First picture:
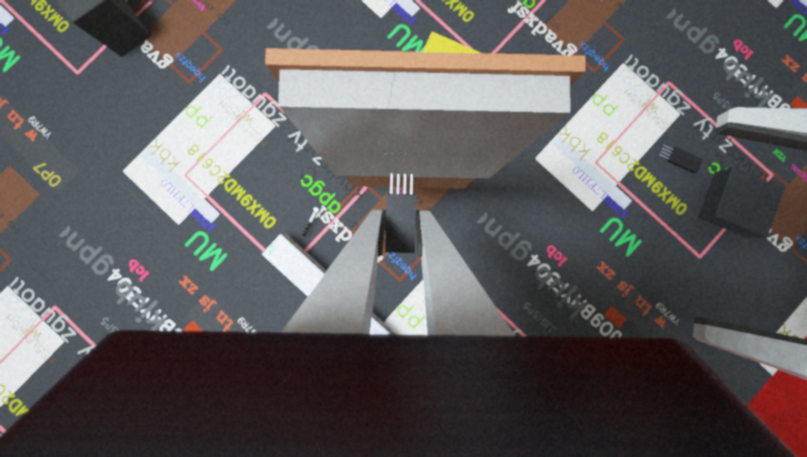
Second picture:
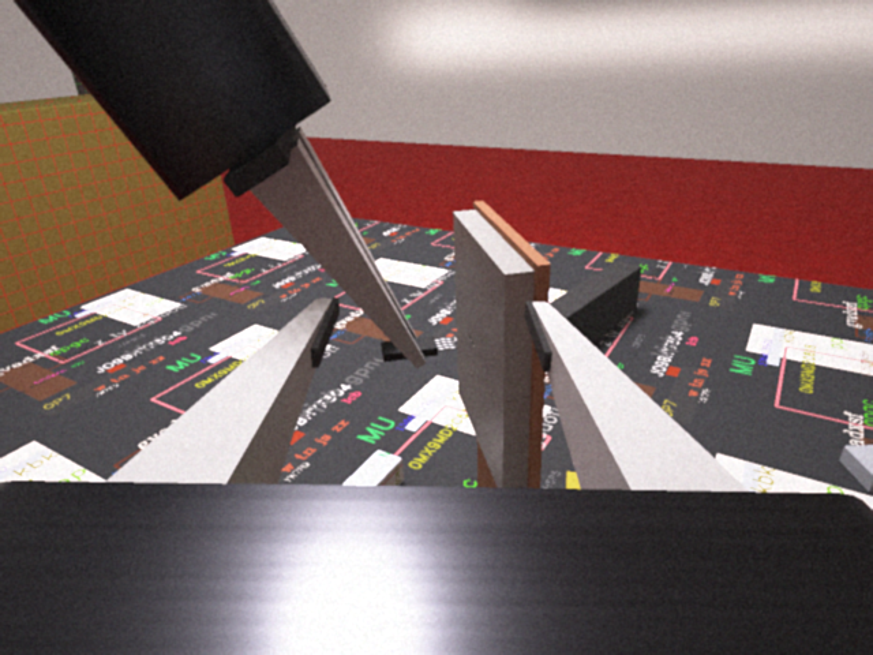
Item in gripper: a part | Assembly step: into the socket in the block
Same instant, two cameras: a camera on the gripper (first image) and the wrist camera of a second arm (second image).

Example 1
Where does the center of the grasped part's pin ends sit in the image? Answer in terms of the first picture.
(401, 174)

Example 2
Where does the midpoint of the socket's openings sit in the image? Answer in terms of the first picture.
(394, 153)

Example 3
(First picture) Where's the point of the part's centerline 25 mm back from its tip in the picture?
(400, 239)

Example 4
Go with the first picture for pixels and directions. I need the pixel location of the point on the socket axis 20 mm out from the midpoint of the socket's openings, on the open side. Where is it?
(393, 205)

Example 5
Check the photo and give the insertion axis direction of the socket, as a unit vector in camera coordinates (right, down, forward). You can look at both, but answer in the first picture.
[0.02, -1.00, 0.06]

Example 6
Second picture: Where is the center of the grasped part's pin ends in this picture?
(453, 343)

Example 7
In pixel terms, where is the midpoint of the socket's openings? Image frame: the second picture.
(471, 340)

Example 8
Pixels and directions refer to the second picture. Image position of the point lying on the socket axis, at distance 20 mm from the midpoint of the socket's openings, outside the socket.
(425, 346)

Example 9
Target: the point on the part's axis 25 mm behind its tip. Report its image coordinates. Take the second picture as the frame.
(394, 350)

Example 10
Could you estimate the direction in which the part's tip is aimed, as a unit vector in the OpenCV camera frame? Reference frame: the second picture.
[0.98, -0.11, 0.14]

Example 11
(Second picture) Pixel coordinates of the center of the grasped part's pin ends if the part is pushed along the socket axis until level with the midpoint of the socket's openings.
(473, 340)

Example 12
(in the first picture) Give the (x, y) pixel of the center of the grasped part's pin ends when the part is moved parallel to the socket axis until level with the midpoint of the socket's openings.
(402, 153)

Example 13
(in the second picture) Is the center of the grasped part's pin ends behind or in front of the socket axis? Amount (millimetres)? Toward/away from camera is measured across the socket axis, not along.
in front, 3 mm

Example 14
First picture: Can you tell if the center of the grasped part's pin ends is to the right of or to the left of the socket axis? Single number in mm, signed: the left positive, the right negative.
-3

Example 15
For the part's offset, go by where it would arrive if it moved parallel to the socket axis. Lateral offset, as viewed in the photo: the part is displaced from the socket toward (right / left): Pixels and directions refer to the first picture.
Right

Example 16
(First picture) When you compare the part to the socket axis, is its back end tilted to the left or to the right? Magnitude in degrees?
left, 1 degree

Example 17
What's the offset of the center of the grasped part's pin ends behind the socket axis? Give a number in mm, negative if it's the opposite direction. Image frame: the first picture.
-1
